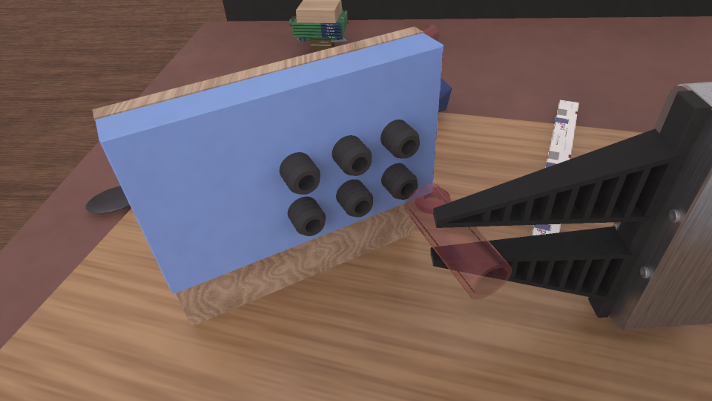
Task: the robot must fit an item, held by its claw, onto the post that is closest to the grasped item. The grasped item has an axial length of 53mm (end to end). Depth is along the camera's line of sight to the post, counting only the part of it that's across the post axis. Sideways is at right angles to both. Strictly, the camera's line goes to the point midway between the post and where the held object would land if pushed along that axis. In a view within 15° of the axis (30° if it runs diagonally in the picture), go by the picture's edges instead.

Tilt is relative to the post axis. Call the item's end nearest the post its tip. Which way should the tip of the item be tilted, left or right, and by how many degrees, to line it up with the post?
Left, 4 degrees

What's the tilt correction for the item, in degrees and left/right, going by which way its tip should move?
4° left

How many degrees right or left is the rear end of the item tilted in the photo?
4° left.

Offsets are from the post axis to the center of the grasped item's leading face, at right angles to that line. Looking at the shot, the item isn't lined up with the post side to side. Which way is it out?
Right
